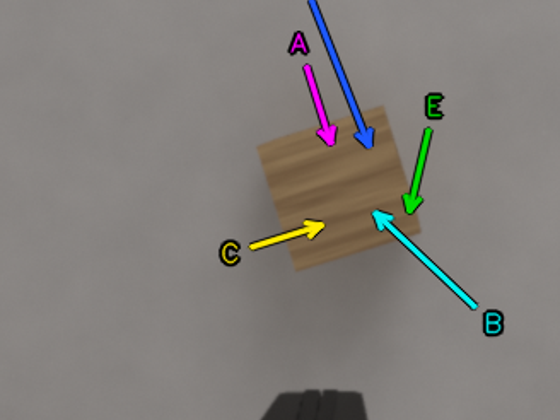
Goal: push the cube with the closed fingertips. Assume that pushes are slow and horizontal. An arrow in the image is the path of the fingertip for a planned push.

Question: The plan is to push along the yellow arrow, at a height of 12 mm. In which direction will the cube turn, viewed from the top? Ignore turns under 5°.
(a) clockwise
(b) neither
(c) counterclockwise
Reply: c

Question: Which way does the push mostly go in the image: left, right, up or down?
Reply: right

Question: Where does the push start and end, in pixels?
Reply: From [251, 247] to [321, 225]
